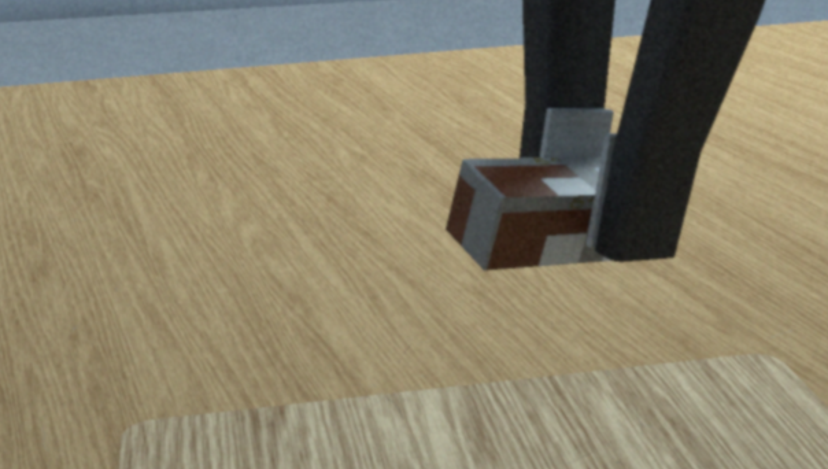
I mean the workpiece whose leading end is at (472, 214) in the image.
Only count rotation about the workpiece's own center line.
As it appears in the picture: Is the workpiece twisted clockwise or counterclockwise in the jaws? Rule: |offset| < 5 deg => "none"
Clockwise

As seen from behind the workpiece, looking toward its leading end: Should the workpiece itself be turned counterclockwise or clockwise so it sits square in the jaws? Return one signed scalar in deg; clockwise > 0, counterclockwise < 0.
11

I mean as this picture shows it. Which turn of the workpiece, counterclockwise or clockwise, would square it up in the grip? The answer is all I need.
Counterclockwise

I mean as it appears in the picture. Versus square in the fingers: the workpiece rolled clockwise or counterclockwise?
Clockwise
